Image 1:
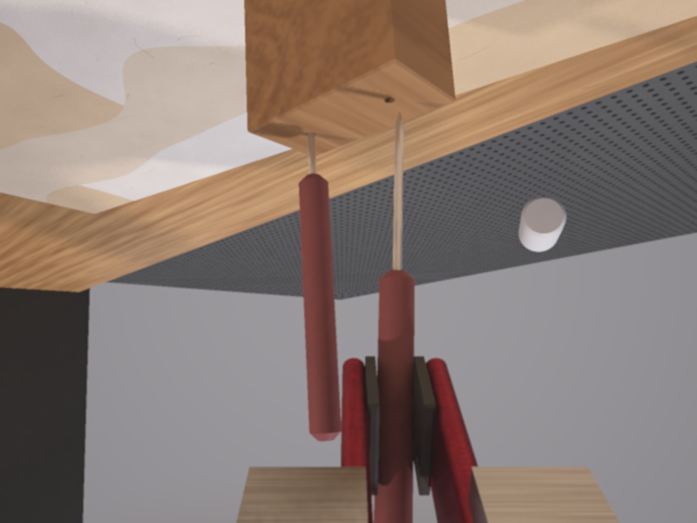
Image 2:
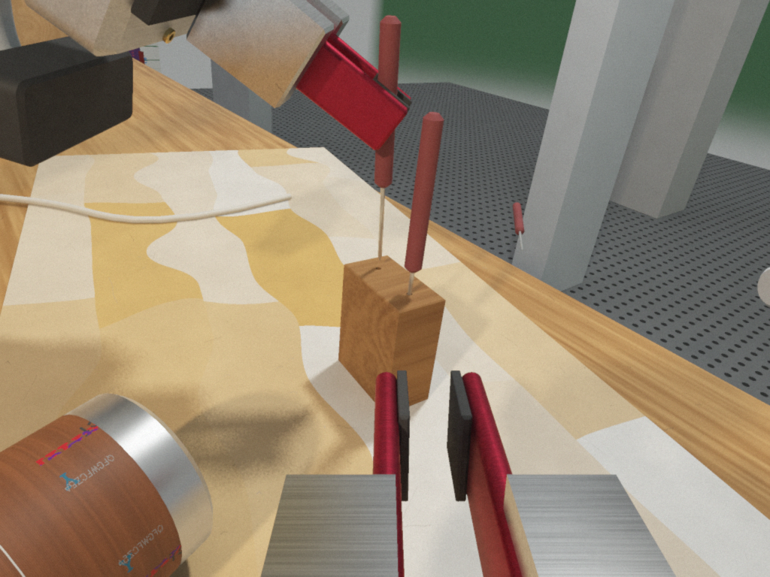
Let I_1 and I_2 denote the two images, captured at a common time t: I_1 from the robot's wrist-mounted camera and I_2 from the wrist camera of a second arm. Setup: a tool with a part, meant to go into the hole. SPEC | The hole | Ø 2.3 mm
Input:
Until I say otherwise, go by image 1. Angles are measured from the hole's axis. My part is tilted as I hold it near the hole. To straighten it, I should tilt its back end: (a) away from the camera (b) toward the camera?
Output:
a
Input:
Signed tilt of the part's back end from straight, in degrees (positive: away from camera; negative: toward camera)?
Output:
-3°
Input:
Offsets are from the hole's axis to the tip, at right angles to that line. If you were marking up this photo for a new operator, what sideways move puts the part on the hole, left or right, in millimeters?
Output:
Left, 2 mm
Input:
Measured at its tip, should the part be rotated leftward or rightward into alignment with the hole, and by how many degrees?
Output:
Leftward, 5°
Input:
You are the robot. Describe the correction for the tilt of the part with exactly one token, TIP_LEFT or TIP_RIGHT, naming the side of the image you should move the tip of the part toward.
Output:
TIP_LEFT
